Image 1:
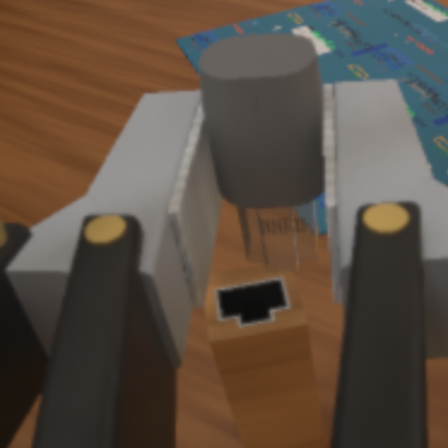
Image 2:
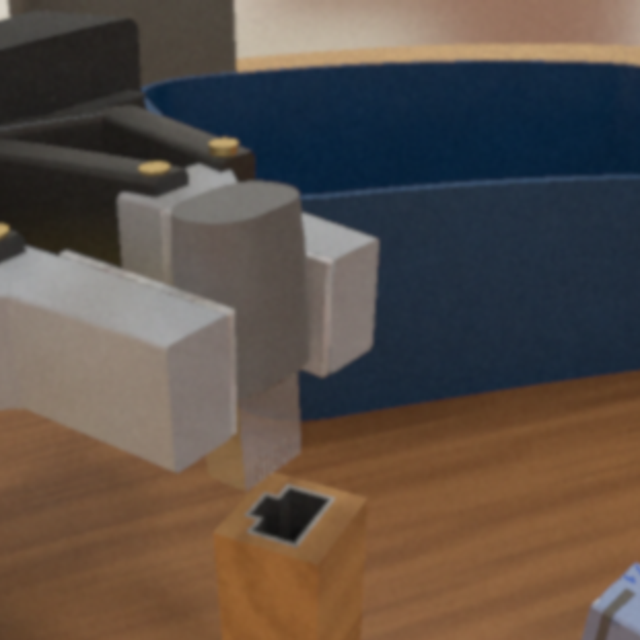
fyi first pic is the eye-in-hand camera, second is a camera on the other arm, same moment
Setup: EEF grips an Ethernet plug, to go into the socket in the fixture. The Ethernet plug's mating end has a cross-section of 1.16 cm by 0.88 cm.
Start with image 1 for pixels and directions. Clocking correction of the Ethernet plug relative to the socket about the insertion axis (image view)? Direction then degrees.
CCW 12 deg

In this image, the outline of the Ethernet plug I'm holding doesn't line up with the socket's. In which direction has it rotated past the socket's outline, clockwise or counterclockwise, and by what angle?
Clockwise, 12°.

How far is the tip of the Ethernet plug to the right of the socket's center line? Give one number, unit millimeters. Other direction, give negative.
7.1

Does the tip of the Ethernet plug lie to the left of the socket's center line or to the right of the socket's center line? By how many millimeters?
7.1 mm right

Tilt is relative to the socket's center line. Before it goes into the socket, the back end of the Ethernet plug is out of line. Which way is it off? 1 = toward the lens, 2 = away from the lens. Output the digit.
1

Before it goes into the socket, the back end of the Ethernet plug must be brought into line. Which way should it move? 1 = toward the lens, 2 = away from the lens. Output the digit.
2

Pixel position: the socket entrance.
[251, 298]

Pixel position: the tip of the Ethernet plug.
[283, 249]

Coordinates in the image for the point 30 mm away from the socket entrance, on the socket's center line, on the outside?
[225, 169]

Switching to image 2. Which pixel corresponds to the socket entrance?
[291, 514]

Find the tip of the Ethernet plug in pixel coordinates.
[255, 465]

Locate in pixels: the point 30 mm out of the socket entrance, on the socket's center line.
[288, 334]

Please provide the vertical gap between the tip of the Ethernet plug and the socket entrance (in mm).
12.8

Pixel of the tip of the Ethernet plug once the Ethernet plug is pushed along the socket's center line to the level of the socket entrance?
[258, 538]

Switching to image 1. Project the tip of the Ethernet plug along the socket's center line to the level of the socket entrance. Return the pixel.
[291, 298]
